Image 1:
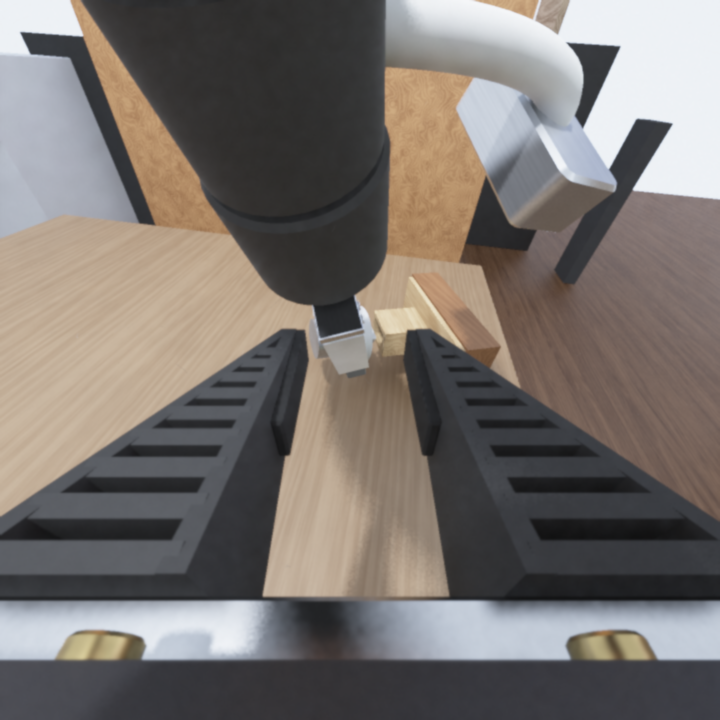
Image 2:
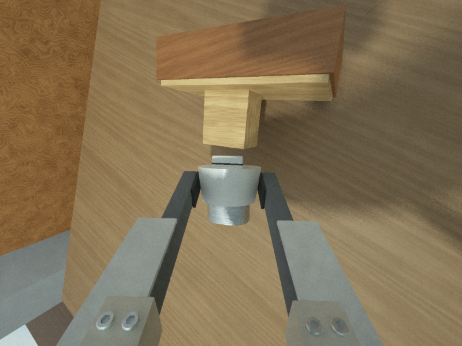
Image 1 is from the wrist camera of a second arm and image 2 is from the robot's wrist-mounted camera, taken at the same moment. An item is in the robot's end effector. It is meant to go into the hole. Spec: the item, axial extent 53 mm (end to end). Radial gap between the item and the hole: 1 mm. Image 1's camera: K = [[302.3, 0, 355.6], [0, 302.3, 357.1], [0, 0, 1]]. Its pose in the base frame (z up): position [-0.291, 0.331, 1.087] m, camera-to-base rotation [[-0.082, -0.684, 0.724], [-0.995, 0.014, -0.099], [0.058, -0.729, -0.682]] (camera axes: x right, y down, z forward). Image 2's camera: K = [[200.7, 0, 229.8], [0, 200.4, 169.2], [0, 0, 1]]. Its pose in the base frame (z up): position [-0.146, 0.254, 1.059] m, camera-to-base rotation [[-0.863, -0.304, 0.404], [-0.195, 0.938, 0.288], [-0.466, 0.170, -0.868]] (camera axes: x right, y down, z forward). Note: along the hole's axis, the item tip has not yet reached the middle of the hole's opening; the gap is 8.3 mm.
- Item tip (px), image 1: (369, 333)
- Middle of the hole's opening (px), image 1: (378, 333)
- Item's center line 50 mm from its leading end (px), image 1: (316, 338)
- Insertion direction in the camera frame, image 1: [0.97, -0.11, 0.20]
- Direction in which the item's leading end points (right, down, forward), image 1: [0.93, -0.12, 0.34]
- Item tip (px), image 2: (229, 155)
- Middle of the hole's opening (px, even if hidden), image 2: (230, 145)
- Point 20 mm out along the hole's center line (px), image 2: (228, 169)
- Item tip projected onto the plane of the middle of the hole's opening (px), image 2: (230, 145)
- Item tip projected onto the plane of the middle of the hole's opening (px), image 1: (378, 332)
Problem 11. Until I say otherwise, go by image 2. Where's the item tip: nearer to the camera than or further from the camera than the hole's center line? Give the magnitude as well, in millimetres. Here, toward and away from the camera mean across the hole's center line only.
Nearer, 2.1 mm
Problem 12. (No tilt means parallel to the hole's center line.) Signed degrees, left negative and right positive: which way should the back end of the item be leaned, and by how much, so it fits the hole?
-3°
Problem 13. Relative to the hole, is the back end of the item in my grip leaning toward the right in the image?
Yes
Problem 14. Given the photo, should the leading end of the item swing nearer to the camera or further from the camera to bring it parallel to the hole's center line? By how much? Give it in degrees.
Nearer, 8 degrees
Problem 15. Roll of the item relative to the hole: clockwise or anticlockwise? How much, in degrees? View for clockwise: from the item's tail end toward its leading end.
Clockwise, 10 degrees
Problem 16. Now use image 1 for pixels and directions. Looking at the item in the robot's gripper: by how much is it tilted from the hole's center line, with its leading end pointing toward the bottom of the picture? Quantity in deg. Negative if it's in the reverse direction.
0
